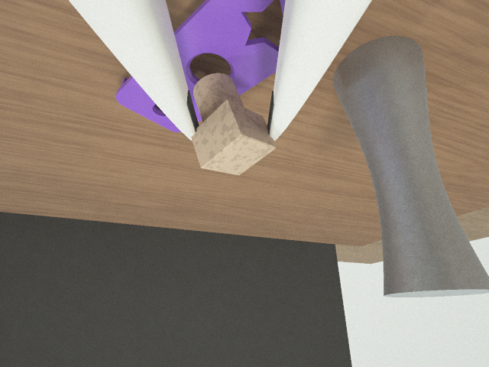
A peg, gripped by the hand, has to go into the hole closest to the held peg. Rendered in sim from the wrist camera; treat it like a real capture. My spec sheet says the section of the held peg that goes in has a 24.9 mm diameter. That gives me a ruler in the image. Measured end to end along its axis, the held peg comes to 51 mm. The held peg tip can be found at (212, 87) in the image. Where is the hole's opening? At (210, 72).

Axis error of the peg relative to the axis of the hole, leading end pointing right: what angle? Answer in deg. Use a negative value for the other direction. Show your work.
Leading end at (212, 87)
50 mm back along its center line: (239, 156)
If it were straight, that would be at (208, 160)
The difference has a component of 31.0 px right
At about 1.91 px/mm, that's 31.0 / 1.91 = 16.2 mm
Its back end leans asin(16.2 / 50) = 19° that way, so its leading end points left
Final answer: -19

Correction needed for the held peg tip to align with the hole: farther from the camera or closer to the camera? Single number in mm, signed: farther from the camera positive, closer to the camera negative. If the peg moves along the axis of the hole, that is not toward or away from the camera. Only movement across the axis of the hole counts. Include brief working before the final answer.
Leading end at (212, 87), hole at (210, 72)
Gap along the axis ≈ 9.6 mm
Pushed straight in, it lands at (213, 75)
Its miss has a component of 2.0 px farther from the camera
Scale that way ≈ 1.26 px/mm
Offset = 2.0 / 1.26 = 1.6 mm
Final answer: -1.6

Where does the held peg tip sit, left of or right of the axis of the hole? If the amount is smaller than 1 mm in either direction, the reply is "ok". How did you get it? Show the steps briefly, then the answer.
Leading end at (212, 87), hole at (210, 72)
Gap along the axis ≈ 9.6 mm
Pushed straight in, it lands at (213, 75)
Its miss has a component of 3.3 px right
Scale that way ≈ 1.67 px/mm
Offset = 3.3 / 1.67 = 2.0 mm
Final answer: Right
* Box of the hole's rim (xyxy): [189, 55, 231, 88]
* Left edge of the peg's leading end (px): (195, 89)
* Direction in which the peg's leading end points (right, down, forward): [-0.33, -0.86, 0.38]
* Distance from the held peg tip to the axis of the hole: 2.6 mm
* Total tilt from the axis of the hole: 19°
